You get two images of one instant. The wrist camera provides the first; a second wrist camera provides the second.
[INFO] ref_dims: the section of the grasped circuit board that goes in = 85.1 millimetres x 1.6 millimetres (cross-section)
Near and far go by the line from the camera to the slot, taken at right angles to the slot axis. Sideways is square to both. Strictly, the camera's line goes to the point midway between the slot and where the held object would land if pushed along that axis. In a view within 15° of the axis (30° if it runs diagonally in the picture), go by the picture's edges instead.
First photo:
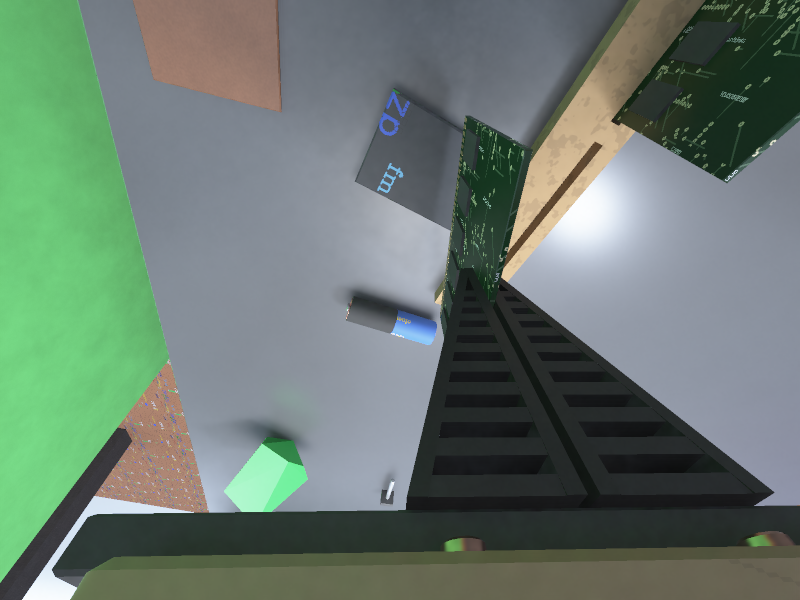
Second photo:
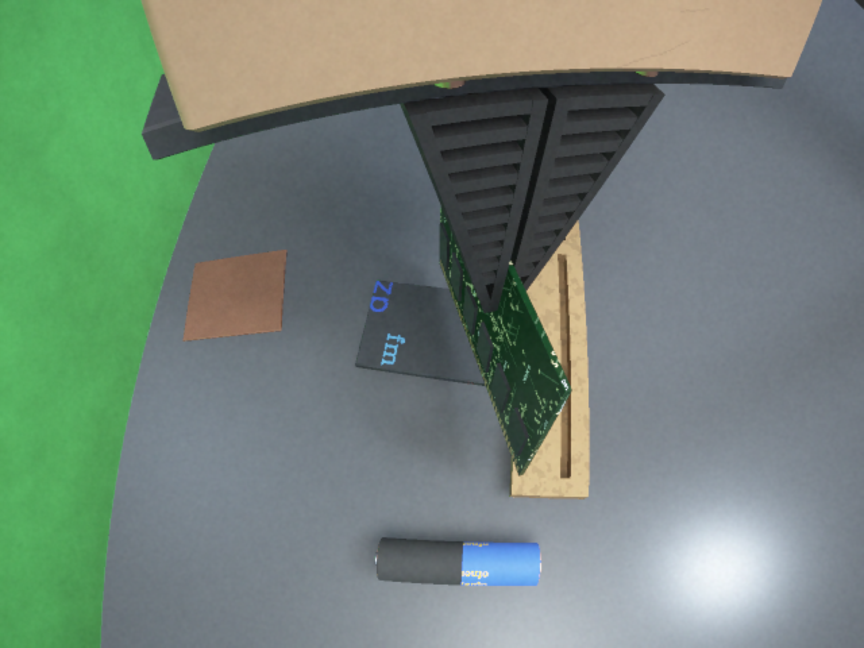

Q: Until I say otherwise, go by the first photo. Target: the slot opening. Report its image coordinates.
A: (521, 241)

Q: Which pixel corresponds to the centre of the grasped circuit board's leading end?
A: (451, 234)

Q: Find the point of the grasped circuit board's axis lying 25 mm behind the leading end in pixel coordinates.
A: (462, 264)

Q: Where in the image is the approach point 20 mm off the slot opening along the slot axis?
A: (532, 268)

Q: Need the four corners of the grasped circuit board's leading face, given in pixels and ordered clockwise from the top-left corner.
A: (464, 122), (468, 122), (443, 312), (440, 312)

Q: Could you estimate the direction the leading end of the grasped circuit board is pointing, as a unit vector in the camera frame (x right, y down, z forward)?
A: [-0.02, -0.58, 0.81]

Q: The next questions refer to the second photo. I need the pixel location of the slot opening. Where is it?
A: (565, 356)

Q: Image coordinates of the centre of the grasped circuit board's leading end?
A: (477, 357)

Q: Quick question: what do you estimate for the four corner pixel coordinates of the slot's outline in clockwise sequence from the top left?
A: (557, 254), (566, 254), (570, 477), (560, 477)

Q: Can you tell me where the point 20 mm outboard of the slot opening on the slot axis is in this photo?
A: (577, 332)

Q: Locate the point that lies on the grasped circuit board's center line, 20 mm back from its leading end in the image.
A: (482, 324)

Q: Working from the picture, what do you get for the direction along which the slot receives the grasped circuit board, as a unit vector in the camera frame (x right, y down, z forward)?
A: [0.05, 0.44, 0.90]

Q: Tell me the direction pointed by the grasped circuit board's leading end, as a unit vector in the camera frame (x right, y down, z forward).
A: [0.00, 0.56, 0.83]

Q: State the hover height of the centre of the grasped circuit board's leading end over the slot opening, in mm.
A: 8.0 mm

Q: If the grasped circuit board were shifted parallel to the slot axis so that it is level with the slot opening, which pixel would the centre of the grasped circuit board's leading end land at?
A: (476, 366)

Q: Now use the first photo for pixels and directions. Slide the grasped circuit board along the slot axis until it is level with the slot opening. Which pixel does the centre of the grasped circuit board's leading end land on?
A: (450, 224)

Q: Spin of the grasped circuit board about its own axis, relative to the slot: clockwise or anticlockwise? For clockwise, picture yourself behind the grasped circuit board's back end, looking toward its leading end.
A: Anticlockwise

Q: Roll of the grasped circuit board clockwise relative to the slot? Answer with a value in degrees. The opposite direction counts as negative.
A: -21

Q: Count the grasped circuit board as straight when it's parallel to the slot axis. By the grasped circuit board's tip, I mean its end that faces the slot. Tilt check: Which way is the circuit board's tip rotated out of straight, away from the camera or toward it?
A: The tip is rotated 4° away from the camera.

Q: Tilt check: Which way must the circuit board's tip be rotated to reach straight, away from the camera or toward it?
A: The tip must be rotated 4° toward the camera.

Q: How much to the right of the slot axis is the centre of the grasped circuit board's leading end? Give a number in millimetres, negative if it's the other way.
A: -26.6

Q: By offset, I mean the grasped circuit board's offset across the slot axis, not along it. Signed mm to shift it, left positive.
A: -26.6 mm

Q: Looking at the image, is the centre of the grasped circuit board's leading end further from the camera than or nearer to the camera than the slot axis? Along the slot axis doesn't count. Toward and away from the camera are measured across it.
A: Nearer

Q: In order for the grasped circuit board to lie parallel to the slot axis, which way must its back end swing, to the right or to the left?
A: Left
